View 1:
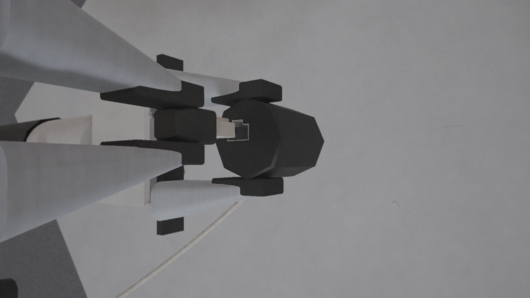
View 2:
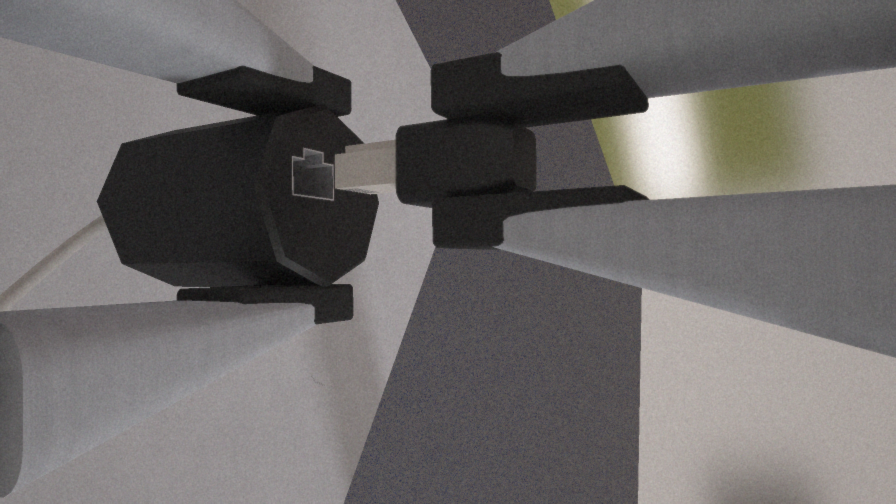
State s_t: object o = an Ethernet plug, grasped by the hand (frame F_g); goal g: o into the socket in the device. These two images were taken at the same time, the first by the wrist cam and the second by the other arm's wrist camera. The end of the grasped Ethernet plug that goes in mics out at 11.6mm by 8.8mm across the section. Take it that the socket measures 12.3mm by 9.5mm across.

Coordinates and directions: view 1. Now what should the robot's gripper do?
It's lined up and straight, so push it straight in.
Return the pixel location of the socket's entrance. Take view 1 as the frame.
(237, 132)
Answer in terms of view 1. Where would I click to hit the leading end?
(225, 131)
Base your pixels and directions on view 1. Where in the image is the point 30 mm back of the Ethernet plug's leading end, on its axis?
(178, 125)
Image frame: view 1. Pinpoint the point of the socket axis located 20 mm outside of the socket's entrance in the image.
(211, 129)
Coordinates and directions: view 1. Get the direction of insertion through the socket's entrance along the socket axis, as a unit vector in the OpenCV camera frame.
[0.51, 0.03, 0.86]
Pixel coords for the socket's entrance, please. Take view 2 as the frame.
(313, 179)
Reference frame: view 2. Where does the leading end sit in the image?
(352, 175)
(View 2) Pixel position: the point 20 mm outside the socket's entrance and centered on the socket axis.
(392, 171)
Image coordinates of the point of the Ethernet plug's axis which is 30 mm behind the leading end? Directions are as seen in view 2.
(487, 161)
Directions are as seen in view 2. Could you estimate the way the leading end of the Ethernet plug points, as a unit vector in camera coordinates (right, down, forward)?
[-0.88, 0.02, 0.48]
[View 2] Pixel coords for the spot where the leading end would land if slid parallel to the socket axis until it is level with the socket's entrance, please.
(313, 179)
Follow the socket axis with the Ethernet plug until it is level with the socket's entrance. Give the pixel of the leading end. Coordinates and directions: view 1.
(237, 132)
